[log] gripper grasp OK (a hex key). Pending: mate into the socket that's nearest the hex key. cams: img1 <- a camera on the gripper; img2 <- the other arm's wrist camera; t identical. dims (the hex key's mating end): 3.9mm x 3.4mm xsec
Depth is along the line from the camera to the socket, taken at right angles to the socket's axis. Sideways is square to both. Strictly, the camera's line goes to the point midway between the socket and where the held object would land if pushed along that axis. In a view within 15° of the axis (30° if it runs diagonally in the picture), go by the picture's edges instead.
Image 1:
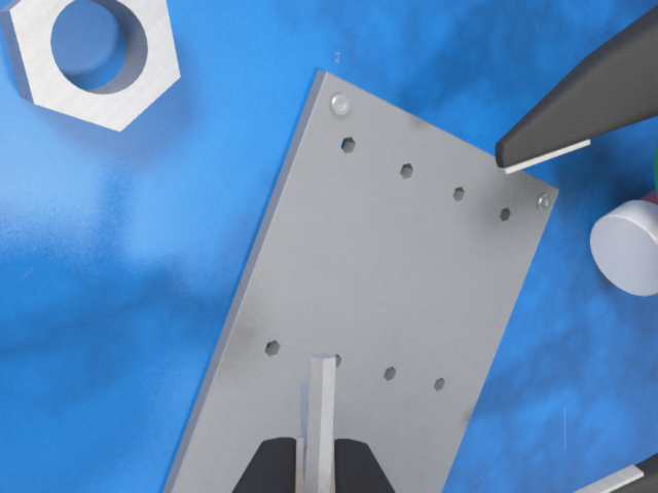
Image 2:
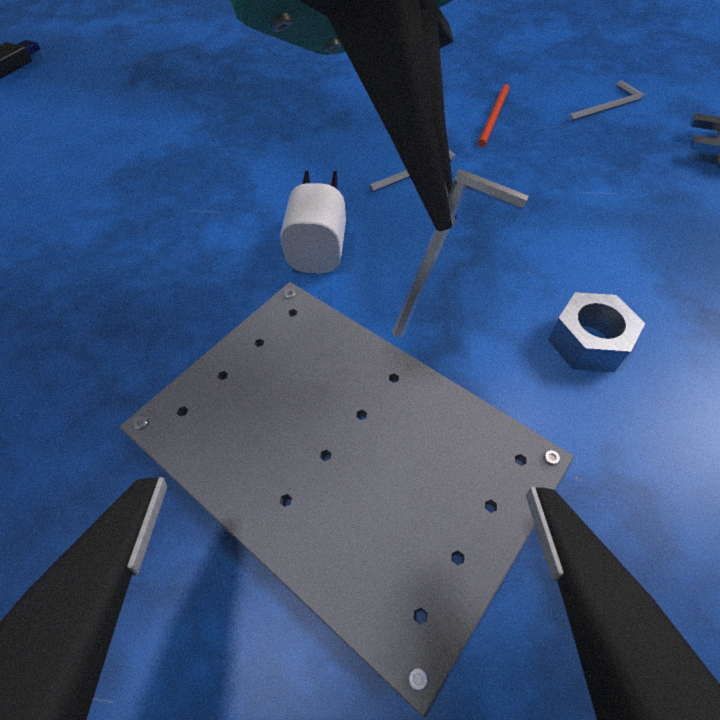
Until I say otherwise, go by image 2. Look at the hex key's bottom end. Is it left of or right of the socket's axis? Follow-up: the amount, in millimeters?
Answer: 0.5 mm right

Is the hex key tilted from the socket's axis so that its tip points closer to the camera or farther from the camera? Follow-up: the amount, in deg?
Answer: 26 deg closer

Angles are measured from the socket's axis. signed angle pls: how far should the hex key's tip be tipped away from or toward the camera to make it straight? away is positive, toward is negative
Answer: +26°

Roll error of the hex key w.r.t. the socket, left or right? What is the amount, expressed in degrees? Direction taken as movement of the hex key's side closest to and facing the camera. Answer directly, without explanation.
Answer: 18 deg right

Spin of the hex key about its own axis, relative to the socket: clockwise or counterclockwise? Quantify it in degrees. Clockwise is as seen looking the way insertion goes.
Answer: 18 deg counterclockwise

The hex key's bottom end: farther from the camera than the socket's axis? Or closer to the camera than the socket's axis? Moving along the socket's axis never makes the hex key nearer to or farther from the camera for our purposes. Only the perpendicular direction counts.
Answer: Farther
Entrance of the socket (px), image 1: (272, 348)
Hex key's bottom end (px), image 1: (308, 389)
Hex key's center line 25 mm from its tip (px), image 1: (311, 427)
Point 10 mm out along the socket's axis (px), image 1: (293, 364)
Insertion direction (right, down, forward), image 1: [-0.52, -0.24, 0.82]
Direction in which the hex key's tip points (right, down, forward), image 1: [-0.05, -0.06, 1.00]
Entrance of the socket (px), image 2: (393, 378)
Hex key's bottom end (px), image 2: (397, 334)
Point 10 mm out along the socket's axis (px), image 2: (394, 362)
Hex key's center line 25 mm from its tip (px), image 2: (427, 263)
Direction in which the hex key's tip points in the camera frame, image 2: [-0.31, 0.80, 0.51]
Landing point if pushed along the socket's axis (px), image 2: (395, 371)
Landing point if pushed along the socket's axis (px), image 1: (261, 351)

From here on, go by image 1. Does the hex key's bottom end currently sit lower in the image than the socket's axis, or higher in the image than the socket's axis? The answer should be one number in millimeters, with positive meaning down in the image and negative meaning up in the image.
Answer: 2.1

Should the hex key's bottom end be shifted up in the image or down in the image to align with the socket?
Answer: Up
